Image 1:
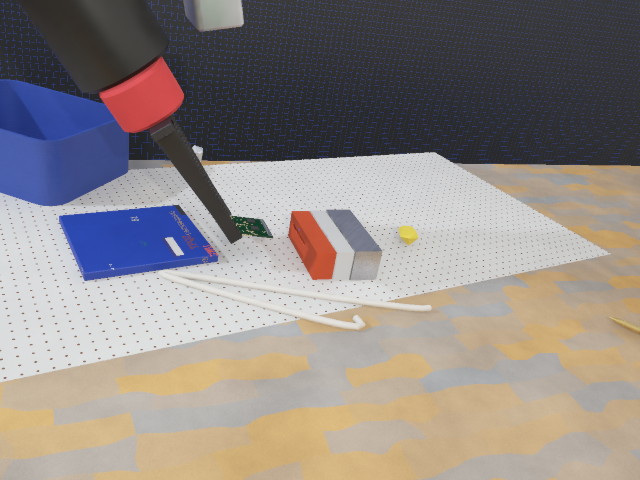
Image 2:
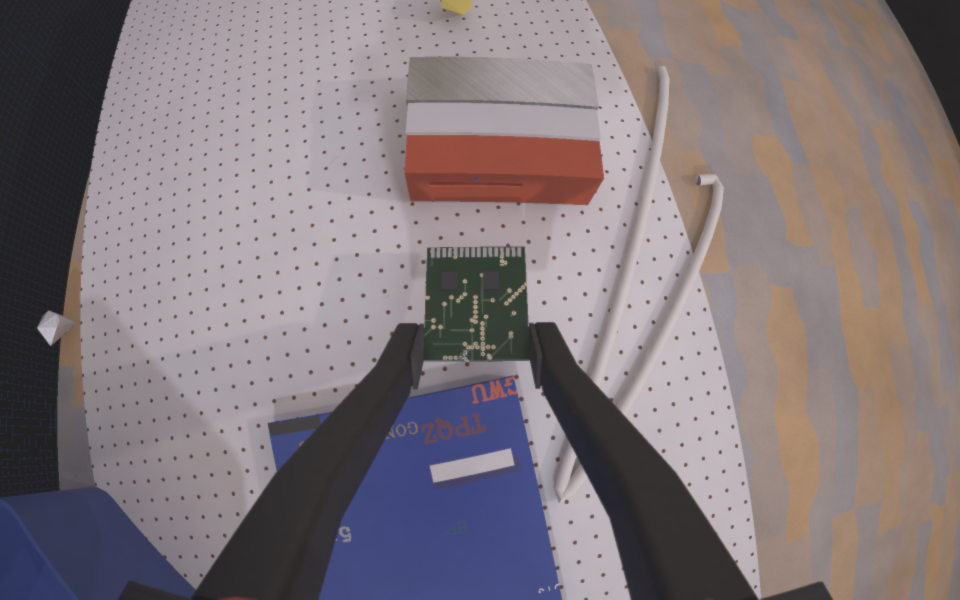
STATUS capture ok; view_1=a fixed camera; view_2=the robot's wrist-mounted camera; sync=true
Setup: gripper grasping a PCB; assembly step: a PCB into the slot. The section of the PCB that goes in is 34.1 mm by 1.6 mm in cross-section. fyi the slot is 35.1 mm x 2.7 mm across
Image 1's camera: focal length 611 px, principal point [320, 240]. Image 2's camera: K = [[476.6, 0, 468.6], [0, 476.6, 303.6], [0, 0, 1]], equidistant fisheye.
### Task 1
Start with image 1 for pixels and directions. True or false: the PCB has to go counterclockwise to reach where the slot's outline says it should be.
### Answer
False.
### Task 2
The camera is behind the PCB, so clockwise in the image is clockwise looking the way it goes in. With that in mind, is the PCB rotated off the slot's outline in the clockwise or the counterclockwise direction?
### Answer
It's rotated off in the counterclockwise direction.
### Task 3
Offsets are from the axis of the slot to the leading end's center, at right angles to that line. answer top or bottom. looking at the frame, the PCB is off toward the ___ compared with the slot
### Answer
top
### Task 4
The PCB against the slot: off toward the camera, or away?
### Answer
toward the camera
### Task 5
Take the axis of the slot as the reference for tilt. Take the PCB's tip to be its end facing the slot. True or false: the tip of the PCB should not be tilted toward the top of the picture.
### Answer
False
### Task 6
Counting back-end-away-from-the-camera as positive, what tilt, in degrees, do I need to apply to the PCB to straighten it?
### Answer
3 degrees
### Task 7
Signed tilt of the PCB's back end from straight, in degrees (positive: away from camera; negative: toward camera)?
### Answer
-3°
